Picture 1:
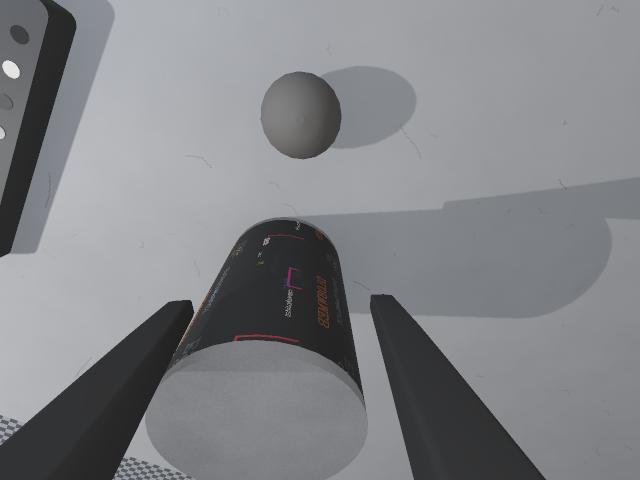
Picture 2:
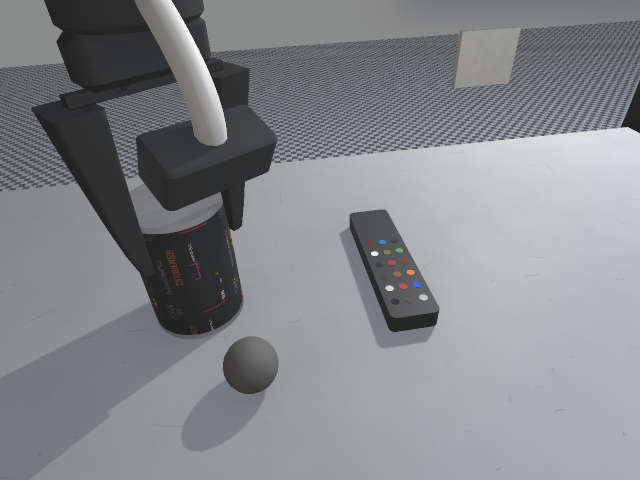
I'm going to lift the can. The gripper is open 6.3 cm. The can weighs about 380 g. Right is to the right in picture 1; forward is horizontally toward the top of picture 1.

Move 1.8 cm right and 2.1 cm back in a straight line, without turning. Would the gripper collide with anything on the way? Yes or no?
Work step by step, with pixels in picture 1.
Path of the gripper's tip: (282, 304) to (330, 347)
Height above the table: 8.8 cm to 8.8 cm
After 0.3 cm, a finger hits the can at (173, 374).
Answer: Yes
